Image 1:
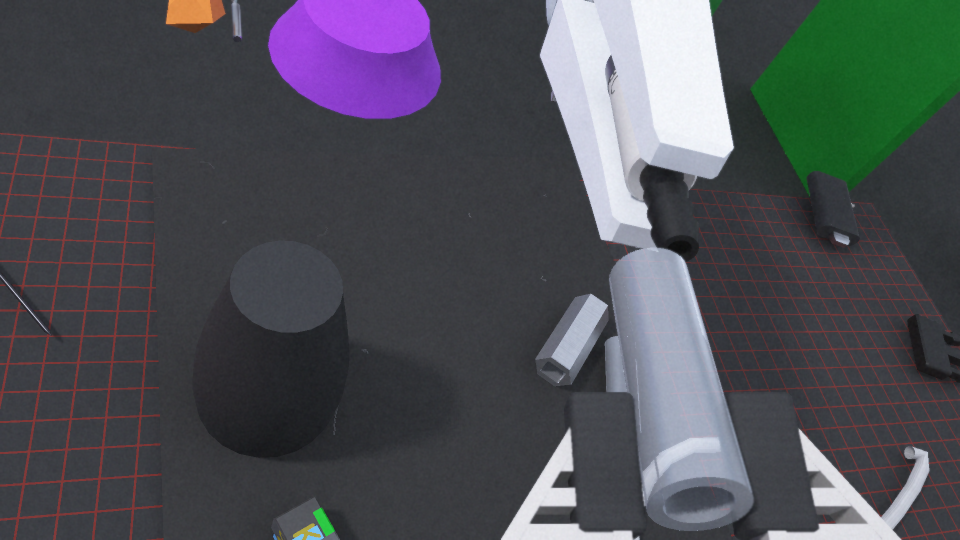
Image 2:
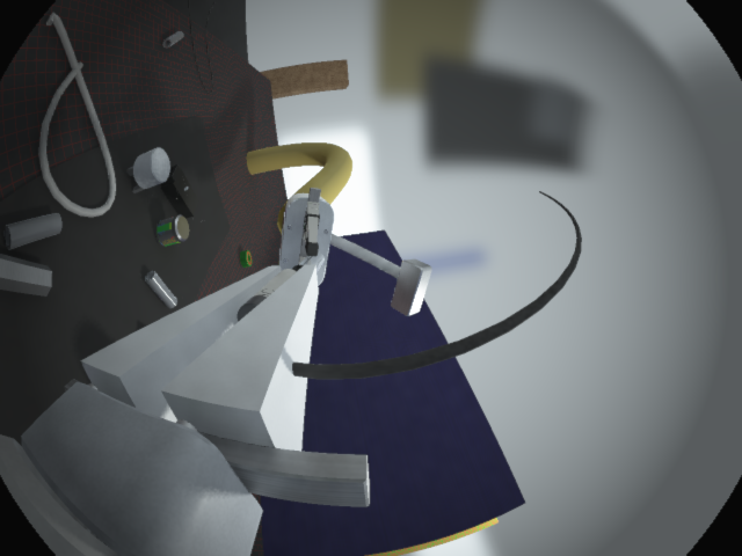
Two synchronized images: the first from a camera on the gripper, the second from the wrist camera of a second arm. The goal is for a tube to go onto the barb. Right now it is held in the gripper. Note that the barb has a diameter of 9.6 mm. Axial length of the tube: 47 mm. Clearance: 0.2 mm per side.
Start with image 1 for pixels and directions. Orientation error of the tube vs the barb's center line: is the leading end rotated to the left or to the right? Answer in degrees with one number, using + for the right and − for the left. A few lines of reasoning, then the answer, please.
Leading end at (648, 276)
30 mm back along its center line: (676, 405)
If it were straight, that would be at (672, 405)
The difference has a component of 4.5 px to the right
At about 6.49 px/mm, that's 4.5 / 6.49 = 0.7 mm
Its back end leans asin(0.7 / 30) = 1° that way, so its leading end points to the left
So: -1
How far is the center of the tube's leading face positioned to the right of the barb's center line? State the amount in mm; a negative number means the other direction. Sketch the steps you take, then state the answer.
Leading end at (648, 276), barb at (679, 249)
Gap along the axis ≈ 7.7 mm
Pushed straight on, it lands at (642, 249)
Its miss has a component of 35.4 px to the left
Scale that way ≈ 5.24 px/mm
Offset = 35.4 / 5.24 = 6.8 mm
So: -6.8
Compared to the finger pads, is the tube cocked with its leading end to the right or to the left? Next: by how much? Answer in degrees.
Right, 1 deg
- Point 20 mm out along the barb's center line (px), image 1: (697, 324)
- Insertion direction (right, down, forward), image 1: [0.04, -0.68, 0.73]
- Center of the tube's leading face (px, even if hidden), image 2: (301, 276)
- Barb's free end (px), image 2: (300, 269)
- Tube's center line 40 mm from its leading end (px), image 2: (314, 261)
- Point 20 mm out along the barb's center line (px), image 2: (307, 262)
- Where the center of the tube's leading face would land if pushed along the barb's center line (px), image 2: (298, 279)
